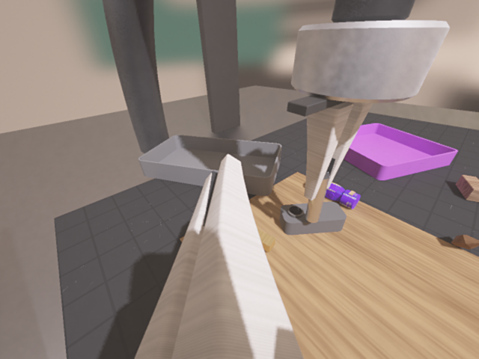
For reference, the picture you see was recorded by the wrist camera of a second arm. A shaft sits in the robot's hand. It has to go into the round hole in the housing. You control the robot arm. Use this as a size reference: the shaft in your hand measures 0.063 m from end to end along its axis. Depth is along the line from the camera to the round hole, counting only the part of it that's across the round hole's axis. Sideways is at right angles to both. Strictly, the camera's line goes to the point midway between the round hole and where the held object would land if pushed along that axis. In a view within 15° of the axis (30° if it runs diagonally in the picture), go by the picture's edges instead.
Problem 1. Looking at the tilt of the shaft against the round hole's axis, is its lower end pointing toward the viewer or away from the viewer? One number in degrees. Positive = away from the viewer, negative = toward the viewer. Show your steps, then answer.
If it were straight, the shaft would be seen about 48° from end-on
It's seen about 40° from end-on
Its tail end leans 48 - 40 = 8° toward the viewer, so its lower end points away from the viewer
Final answer: 8
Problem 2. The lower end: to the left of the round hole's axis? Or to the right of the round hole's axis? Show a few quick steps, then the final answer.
Lower end at x=312, y=217, round hole at x=295, y=210
Gap along the axis ≈ 6.0 mm
Pushed straight in, it lands at x=311, y=221
Its miss has a component of 17.5 px to the right
Scale that way ≈ 0.89 px/mm
Offset = 17.5 / 0.89 = 19.7 mm
Final answer: Right
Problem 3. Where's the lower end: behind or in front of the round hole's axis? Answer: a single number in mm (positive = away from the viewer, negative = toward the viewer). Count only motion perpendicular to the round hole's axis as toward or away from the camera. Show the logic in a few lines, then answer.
Lower end at x=312, y=217, round hole at x=295, y=210
Gap along the axis ≈ 6.0 mm
Pushed straight in, it lands at x=311, y=221
Its miss has a component of 6.9 px toward the viewer
Scale that way ≈ 0.57 px/mm
Offset = 6.9 / 0.57 = 12.1 mm
Final answer: -12.1
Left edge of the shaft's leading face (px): x=305, y=215
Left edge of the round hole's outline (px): x=289, y=208
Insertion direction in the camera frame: [0.04, 0.84, 0.54]
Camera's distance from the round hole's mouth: 25.7 cm
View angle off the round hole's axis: 48 degrees
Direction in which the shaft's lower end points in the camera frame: [0.10, 0.77, 0.63]
